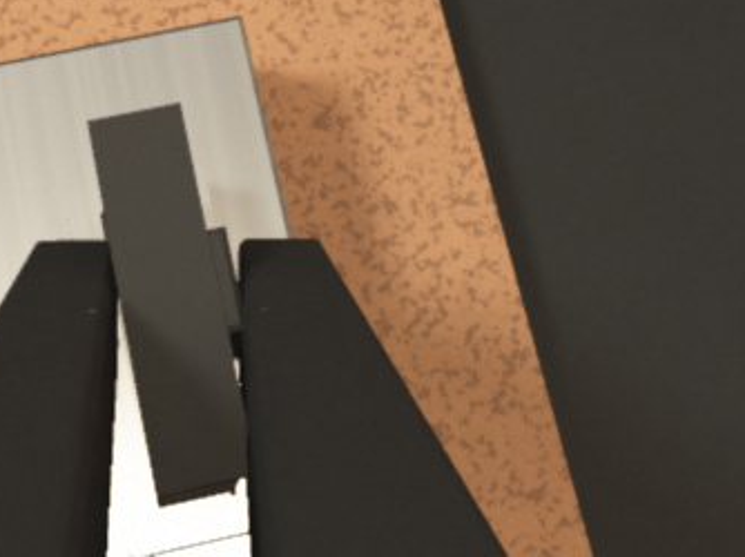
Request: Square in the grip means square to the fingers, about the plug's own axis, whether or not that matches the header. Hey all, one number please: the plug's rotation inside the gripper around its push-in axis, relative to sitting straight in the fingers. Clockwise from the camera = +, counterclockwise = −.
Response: -11°

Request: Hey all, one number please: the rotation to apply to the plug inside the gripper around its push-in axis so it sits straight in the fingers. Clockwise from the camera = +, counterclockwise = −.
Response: 11°

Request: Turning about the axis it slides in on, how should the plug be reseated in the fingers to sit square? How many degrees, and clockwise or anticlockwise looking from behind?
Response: 11 degrees clockwise
